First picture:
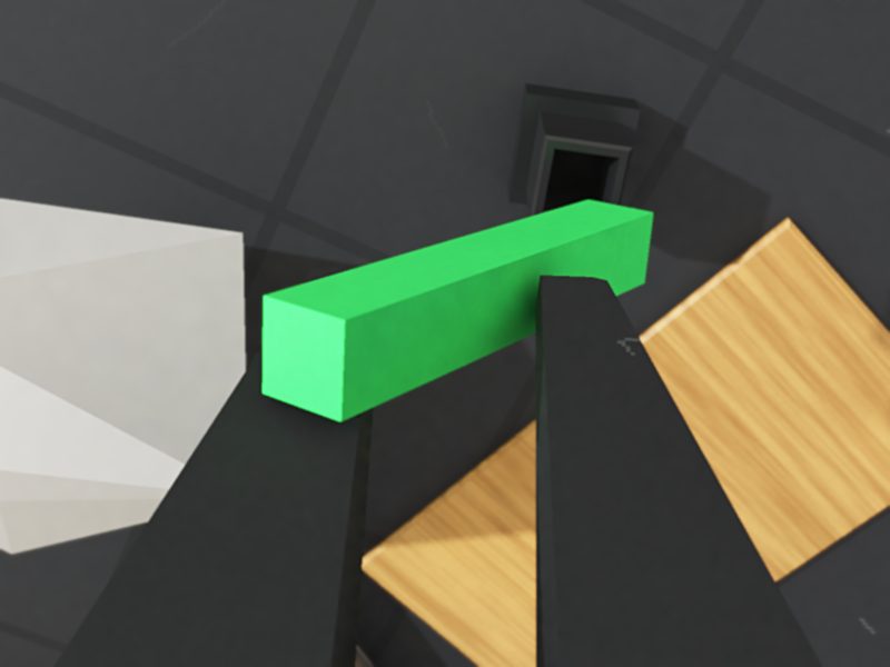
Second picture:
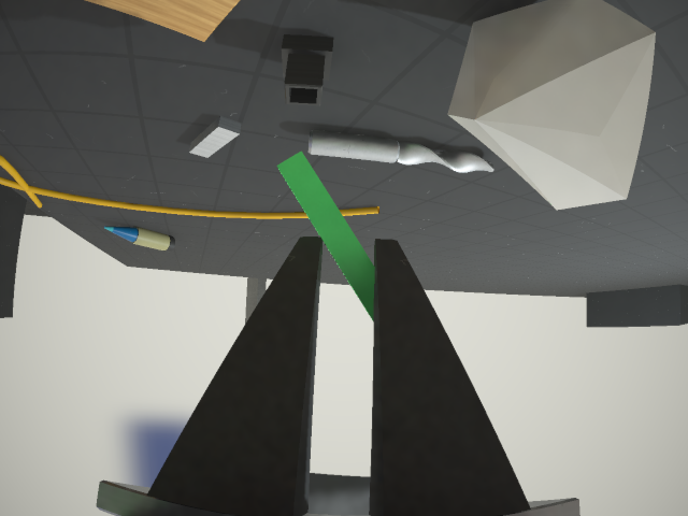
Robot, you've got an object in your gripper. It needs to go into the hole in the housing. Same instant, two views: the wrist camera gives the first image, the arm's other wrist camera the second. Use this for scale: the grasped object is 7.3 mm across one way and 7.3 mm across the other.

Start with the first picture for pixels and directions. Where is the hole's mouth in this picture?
(580, 184)
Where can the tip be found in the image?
(616, 241)
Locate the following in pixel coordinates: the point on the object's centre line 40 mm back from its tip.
(372, 331)
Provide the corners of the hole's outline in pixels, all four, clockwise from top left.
(554, 148), (619, 157), (606, 219), (542, 210)
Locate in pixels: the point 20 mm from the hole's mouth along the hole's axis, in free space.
(597, 244)
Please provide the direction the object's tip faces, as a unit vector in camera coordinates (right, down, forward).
[0.57, -0.23, 0.78]
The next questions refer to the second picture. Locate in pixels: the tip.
(290, 162)
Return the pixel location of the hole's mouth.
(303, 95)
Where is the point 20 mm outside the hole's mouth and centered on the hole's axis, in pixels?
(297, 158)
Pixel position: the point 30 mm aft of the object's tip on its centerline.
(350, 258)
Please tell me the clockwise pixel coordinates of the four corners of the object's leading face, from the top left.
(276, 165), (301, 150), (303, 159), (280, 173)
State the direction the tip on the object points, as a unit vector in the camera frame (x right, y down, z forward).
[-0.53, -0.85, 0.02]
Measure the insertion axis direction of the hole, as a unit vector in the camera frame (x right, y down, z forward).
[0.04, -0.99, 0.15]
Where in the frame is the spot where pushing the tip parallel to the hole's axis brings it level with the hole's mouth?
(297, 97)
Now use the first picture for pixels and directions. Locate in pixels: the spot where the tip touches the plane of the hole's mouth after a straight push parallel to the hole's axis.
(596, 179)
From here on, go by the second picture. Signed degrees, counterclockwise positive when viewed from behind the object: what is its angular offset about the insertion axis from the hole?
+6
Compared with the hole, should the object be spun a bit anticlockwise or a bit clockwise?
clockwise
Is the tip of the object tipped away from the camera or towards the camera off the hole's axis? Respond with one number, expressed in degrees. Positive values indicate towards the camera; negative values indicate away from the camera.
1
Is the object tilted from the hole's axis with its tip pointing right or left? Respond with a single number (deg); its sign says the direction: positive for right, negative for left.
-35
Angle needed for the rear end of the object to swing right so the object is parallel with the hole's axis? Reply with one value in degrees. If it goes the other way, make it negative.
-35
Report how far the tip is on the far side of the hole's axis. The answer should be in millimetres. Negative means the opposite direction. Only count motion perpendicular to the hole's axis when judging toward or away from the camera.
1.0
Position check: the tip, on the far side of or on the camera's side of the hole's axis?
Far side
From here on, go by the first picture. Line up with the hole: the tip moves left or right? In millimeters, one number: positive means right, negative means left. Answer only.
-1.9
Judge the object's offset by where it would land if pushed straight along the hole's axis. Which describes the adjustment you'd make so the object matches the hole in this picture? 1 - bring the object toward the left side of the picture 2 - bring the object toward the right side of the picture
1
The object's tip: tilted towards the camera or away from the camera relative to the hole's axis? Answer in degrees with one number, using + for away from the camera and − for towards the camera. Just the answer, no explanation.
20
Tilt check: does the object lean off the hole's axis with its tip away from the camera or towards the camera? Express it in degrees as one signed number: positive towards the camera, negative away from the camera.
-20
